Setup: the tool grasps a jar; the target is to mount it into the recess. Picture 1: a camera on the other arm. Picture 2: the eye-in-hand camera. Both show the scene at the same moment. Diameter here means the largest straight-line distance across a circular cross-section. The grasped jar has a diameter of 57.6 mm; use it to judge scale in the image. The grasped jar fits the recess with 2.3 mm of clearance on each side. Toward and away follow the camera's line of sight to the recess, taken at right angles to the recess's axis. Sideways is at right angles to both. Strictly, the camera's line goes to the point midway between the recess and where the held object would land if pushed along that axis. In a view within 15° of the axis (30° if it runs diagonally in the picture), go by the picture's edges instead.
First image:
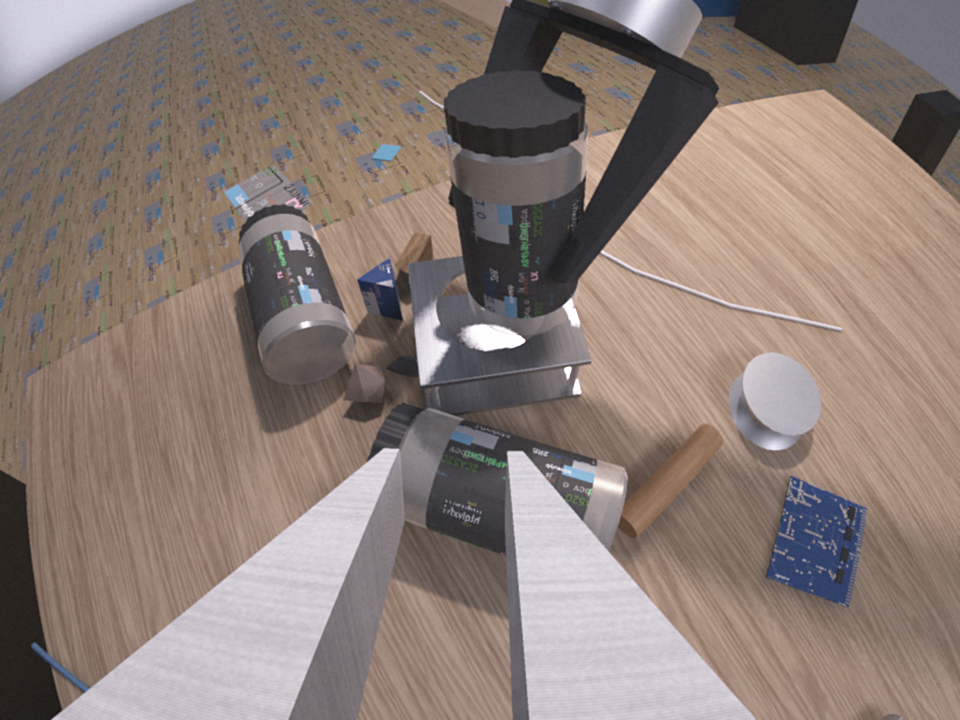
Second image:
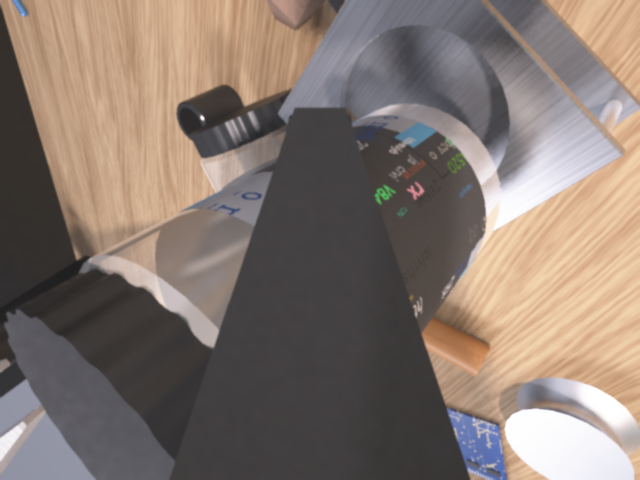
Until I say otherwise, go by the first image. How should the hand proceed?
Tilt the jar's back end 4° to the right and 4° nearer to the camera, pivoting on its leading end. Move the jar 17.5 mm to the left and 4.5 mm further from the camera. Then guide it straight in.
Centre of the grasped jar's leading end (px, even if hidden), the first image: (523, 295)
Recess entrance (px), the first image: (490, 304)
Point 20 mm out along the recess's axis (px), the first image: (490, 281)
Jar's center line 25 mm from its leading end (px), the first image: (521, 262)
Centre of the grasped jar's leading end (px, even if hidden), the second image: (414, 188)
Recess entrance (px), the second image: (415, 123)
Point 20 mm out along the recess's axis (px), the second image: (387, 146)
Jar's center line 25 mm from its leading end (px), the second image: (378, 219)
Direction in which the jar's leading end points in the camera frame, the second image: [0.57, -0.45, 0.69]
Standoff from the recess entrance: 14.2 mm
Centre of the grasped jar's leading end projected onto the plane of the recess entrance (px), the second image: (431, 170)
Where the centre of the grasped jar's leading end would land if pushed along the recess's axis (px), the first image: (521, 311)
